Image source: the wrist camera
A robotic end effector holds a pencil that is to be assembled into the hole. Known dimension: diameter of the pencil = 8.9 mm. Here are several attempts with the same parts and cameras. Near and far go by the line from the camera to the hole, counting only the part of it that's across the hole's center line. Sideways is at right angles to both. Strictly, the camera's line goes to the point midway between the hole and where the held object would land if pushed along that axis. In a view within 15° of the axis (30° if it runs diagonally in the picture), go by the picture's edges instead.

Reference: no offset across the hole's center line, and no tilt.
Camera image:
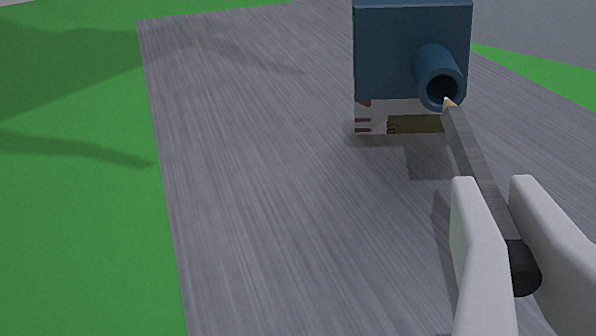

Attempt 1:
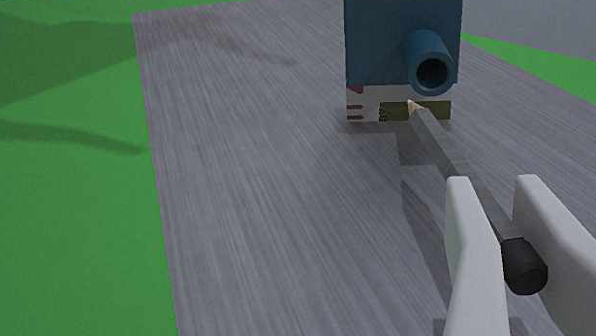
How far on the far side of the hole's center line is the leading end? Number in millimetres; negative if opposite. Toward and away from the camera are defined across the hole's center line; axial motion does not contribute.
2.3
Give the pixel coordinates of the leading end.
(408, 100)
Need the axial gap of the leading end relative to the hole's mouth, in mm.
10.5 mm
